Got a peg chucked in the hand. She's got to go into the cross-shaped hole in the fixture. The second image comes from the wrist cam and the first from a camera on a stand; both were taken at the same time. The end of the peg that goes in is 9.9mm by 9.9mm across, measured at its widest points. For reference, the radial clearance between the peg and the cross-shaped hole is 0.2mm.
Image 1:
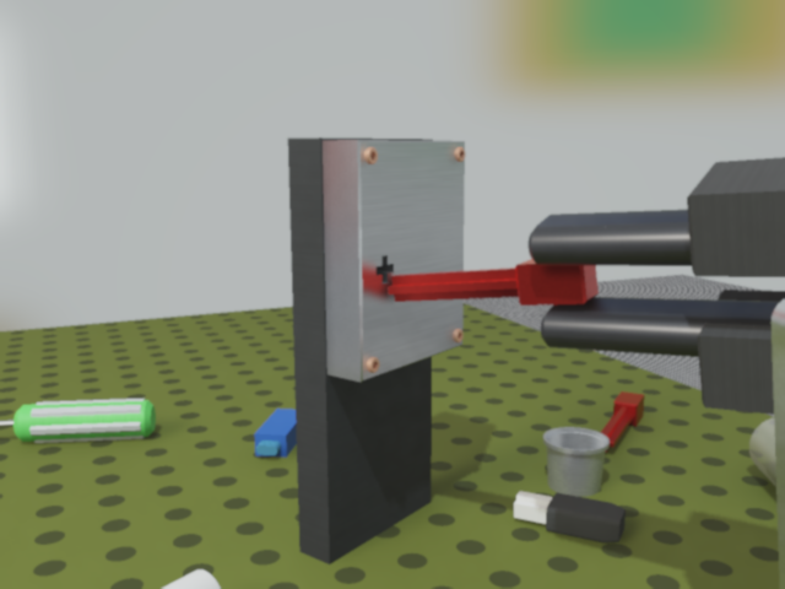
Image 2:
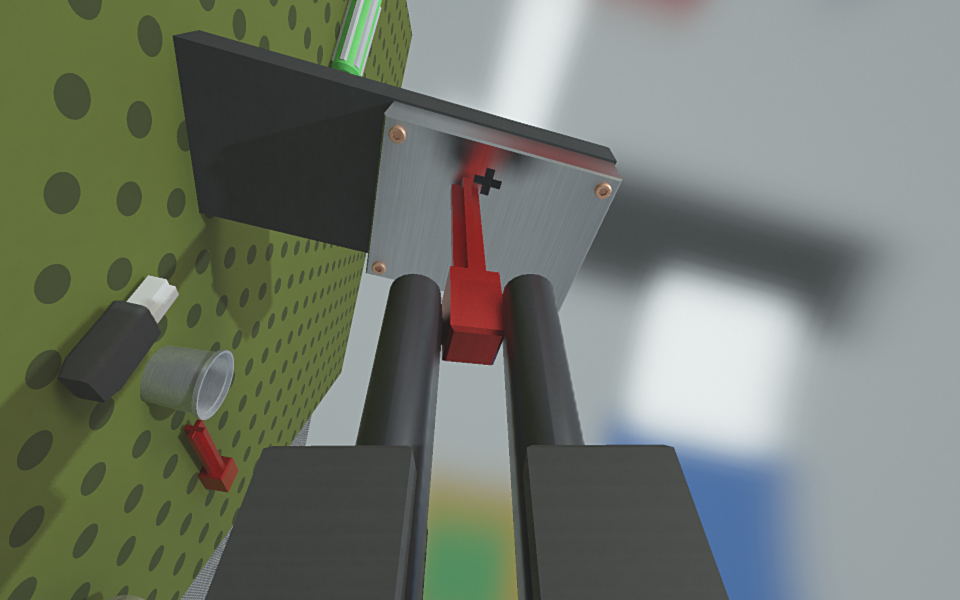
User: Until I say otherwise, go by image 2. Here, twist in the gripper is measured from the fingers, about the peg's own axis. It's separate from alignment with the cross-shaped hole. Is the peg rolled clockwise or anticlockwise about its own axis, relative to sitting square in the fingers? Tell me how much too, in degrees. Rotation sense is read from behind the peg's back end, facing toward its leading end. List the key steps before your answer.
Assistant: Across its leading end, its midline runs from (451, 186) to (477, 191)
Square in the fingers, that would run from (450, 189) to (477, 188)
So it's rolled about 12° clockwise
=> 12 deg clockwise
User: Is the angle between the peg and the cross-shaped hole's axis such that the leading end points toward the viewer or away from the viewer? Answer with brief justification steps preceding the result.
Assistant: Leading end at (464, 188)
50 mm back along its center line: (469, 279)
If it were straight, that would be at (450, 261)
The difference has a component of 17.1 px away from the viewer
At about 2.92 px/mm, that's 17.1 / 2.92 = 5.9 mm
Its back end leans asin(5.9 / 50) = 7° that way, so its leading end points toward the viewer
=> Toward
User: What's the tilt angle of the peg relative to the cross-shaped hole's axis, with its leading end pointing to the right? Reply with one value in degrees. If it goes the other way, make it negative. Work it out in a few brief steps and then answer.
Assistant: Leading end at (464, 188)
50 mm back along its center line: (469, 279)
If it were straight, that would be at (450, 261)
The difference has a component of 21.0 px to the right
At about 3.52 px/mm, that's 21.0 / 3.52 = 6.0 mm
Its back end leans asin(6.0 / 50) = 7° that way, so its leading end points to the left
=> -7
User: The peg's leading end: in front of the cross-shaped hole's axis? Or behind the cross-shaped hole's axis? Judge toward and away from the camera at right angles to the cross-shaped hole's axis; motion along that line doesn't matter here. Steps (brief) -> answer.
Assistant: Image 2: leading end at (464, 188), cross-shaped hole at (487, 182)
Image 1: leading end at (394, 288), cross-shaped hole at (385, 269)
Let g be the gap along the axis, d the offset away from image 2's camera, and s the offset to the right in image 2
s ≈ -8.1 mm
In image 2 it looks 3.2 mm out along the axis: 0.38 g + 0.92 d + 0.06 s = 3.2
In image 1 it looks 4.3 mm out along the axis: 0.79 g + 0.59 d - 0.19 s = 4.3
Solving: g = 0.7 mm, d = 3.7 mm
=> Behind
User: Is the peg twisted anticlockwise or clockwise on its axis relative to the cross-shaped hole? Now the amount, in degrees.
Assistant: 2 deg anticlockwise
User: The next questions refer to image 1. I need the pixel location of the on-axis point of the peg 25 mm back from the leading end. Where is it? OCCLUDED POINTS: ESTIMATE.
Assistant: (453, 285)
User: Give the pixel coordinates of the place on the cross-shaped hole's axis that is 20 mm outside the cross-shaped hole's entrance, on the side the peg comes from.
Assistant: (429, 274)
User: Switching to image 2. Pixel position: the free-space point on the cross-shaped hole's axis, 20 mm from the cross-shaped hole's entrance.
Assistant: (485, 205)
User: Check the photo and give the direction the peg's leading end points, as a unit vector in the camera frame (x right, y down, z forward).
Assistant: [-0.06, -0.71, 0.71]
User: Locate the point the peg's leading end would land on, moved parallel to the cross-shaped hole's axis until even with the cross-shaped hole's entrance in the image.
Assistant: (464, 188)
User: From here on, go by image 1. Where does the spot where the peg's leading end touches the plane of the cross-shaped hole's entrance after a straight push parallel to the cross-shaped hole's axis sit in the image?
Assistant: (392, 288)
